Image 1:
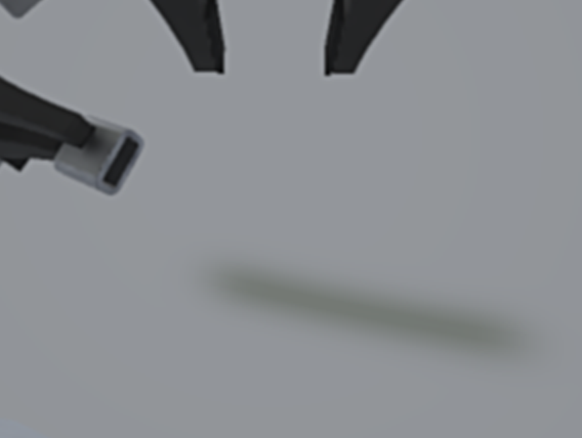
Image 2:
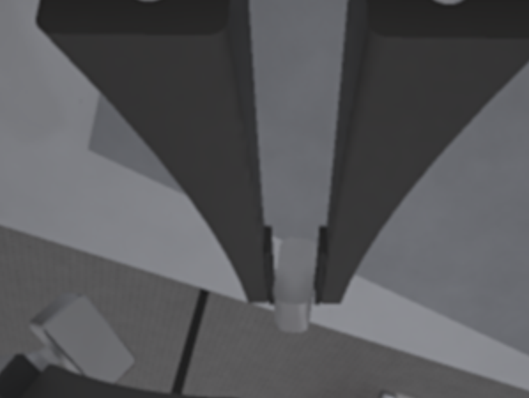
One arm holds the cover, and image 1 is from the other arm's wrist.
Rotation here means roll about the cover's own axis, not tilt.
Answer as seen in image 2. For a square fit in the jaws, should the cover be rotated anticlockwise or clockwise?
Anticlockwise
